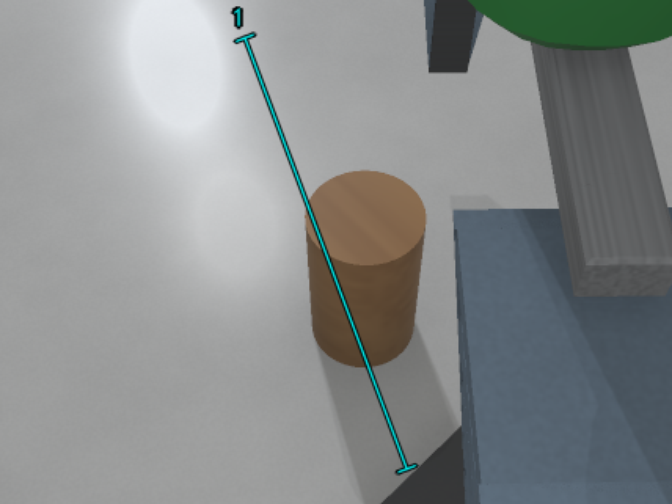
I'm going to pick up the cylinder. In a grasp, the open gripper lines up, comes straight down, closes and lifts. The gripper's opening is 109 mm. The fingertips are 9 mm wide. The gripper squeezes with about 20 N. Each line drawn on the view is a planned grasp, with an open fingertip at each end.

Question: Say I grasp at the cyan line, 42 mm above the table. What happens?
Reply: The fingers miss it, and close on air.
